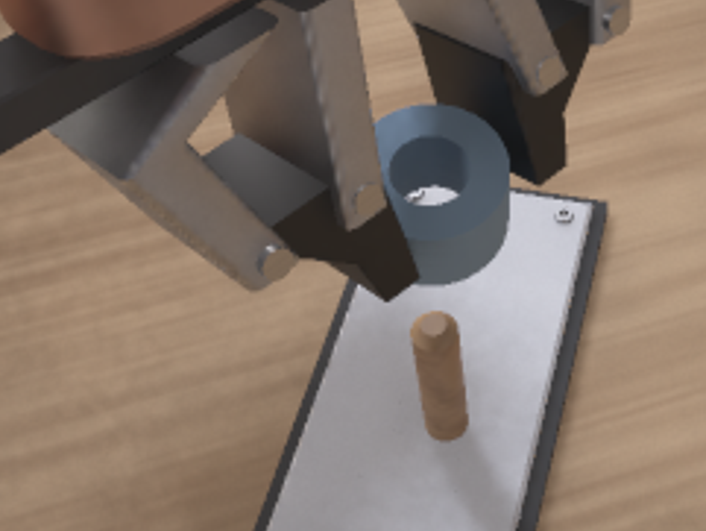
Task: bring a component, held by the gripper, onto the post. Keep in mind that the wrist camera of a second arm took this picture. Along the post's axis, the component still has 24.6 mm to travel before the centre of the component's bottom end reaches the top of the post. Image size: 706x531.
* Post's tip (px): (433, 324)
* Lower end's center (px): (433, 219)
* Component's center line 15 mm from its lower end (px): (429, 170)
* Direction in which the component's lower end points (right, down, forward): [-0.08, 0.52, 0.85]
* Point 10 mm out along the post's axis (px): (429, 291)
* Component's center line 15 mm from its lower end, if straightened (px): (426, 158)
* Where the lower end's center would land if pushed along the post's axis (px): (444, 306)
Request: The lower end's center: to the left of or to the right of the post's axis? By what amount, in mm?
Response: Right, 2.1 mm
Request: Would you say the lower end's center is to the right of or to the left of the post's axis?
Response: Right
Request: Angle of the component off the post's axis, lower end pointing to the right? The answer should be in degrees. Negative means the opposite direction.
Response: -1
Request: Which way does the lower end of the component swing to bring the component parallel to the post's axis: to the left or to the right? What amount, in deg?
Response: Right, 1°
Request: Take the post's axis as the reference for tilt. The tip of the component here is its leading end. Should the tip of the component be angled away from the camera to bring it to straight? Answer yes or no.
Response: no
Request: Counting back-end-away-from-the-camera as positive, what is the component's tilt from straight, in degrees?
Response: -9 degrees
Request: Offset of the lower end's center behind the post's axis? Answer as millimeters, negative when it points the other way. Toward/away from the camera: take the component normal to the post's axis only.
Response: 3.4
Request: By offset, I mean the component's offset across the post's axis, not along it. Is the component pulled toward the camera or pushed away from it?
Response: pushed
